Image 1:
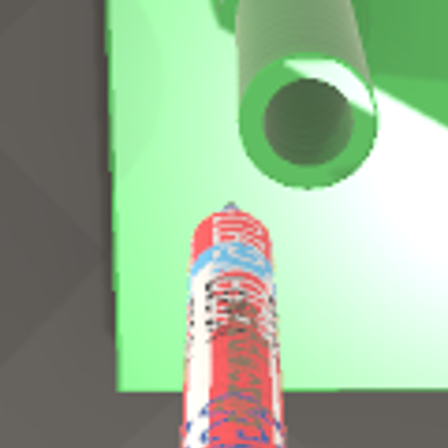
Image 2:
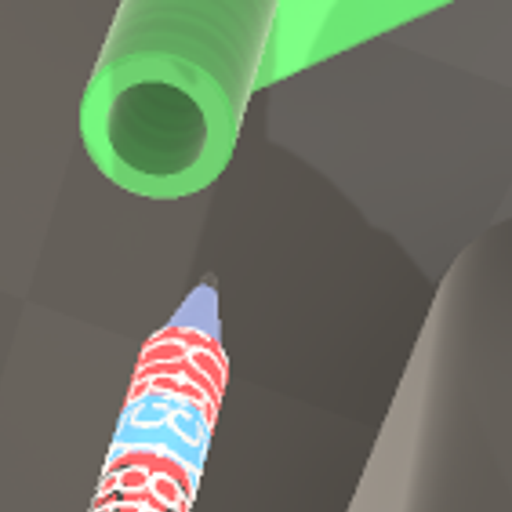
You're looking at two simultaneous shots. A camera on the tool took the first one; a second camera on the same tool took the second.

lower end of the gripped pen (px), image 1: (231, 205)
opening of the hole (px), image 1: (308, 122)
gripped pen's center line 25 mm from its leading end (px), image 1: (231, 296)
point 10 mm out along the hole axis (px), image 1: (312, 150)
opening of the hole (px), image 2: (156, 129)
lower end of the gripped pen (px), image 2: (210, 274)
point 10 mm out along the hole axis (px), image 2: (134, 190)
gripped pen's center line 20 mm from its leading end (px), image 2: (168, 418)
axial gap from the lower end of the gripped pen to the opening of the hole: 14 mm
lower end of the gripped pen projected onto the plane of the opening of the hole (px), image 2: (237, 184)
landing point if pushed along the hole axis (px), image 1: (230, 162)

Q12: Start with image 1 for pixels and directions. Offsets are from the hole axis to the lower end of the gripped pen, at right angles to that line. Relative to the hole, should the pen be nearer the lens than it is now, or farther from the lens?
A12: Nearer

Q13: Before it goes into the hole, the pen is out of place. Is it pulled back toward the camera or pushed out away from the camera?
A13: Pushed out

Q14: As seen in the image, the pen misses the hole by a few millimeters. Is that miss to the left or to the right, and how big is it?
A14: To the left, 8 mm

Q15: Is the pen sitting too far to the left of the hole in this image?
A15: Yes
